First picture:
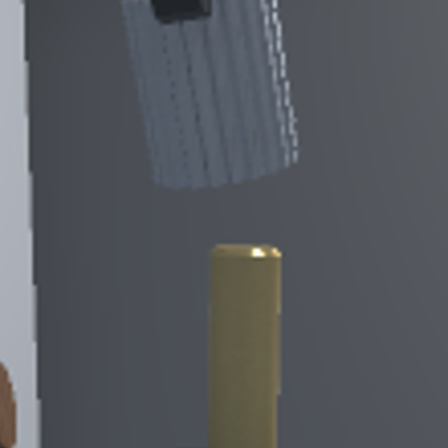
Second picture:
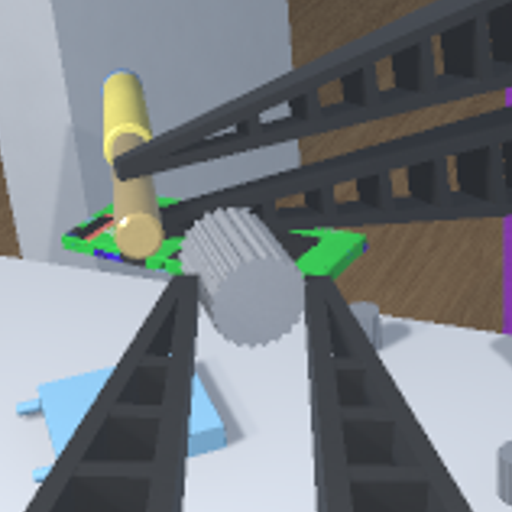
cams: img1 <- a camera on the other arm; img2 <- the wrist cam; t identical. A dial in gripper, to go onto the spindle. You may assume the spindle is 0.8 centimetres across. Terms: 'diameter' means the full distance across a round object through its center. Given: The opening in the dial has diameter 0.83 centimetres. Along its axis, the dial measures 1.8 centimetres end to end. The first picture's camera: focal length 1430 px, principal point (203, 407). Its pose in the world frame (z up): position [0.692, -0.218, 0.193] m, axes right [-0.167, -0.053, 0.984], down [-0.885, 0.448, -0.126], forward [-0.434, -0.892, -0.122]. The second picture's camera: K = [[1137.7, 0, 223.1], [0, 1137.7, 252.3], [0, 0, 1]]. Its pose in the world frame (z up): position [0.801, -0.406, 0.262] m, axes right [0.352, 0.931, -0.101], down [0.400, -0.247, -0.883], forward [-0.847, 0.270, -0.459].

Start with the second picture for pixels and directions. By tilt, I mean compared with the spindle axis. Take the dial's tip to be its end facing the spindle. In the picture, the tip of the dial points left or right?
left

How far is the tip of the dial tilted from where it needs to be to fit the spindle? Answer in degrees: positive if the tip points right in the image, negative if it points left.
-9°

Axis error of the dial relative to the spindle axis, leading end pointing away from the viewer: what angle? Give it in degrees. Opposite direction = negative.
-10

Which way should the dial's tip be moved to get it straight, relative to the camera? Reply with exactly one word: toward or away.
away
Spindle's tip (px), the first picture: (245, 247)
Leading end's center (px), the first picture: (226, 168)
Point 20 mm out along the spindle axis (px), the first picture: (249, 60)
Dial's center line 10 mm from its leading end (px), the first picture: (210, 68)
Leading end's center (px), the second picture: (224, 250)
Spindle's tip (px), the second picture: (139, 237)
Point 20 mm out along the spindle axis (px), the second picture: (143, 276)
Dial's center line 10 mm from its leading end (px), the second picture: (243, 278)
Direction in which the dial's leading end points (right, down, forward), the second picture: [-0.28, -0.42, 0.86]
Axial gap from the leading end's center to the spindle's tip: 9 mm
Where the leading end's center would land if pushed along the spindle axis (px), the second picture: (218, 233)
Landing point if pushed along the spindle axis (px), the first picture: (225, 261)

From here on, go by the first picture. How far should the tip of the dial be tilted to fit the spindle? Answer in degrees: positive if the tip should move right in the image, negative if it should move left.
-10°

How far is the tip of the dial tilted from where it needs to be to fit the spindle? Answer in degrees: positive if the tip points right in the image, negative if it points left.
+10°
